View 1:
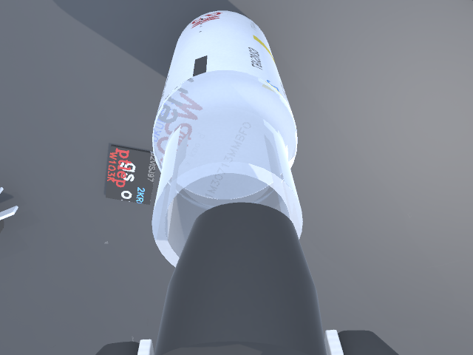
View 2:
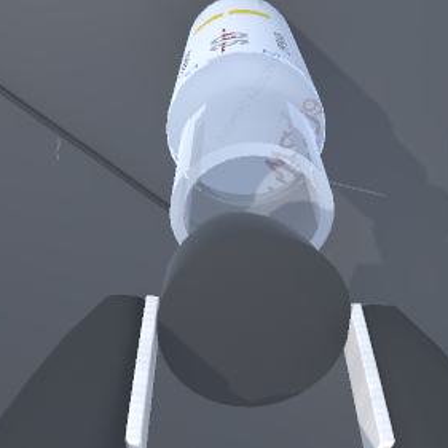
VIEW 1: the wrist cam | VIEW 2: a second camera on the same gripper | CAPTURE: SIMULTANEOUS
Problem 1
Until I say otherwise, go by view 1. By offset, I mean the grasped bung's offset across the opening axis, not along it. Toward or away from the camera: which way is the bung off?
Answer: Toward the camera

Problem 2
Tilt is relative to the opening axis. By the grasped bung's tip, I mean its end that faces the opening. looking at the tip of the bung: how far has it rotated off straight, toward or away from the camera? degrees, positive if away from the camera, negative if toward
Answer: -18°

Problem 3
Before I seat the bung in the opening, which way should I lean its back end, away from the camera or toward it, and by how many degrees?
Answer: Toward the camera, by 18 degrees.

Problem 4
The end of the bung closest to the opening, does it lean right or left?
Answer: It leans right.

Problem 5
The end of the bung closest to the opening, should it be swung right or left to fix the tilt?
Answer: It should be swung left.

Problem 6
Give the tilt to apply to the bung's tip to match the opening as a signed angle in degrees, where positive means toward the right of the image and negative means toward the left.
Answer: -4°

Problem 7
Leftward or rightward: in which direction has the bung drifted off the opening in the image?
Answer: Rightward
